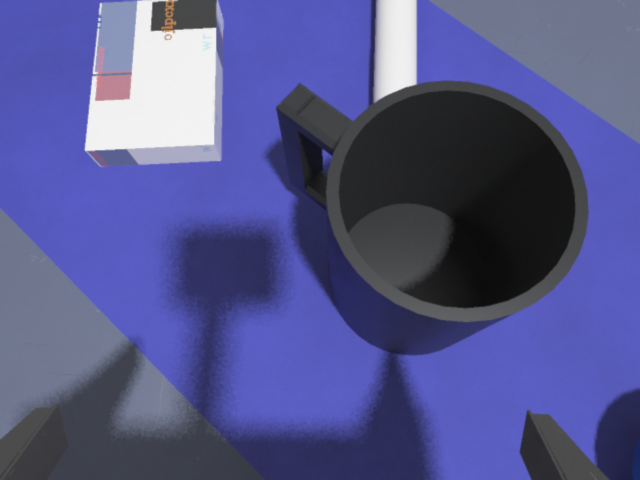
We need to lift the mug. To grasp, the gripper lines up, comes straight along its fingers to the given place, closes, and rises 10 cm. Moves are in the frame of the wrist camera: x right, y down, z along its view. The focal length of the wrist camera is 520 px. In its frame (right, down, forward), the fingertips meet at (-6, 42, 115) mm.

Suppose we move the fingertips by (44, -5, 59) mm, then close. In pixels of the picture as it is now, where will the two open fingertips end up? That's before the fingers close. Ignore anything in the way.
(279, 347) and (585, 350)

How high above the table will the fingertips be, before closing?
51 mm

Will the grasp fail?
Yes.

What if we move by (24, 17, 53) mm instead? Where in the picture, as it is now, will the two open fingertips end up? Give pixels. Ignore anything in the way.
(216, 418) and (532, 422)

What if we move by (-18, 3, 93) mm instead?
(132, 351) and (386, 353)

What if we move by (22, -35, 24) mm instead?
(189, 265) and (570, 267)

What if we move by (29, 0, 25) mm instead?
(217, 391) and (595, 396)

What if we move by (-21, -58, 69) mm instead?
(100, 195) and (386, 195)
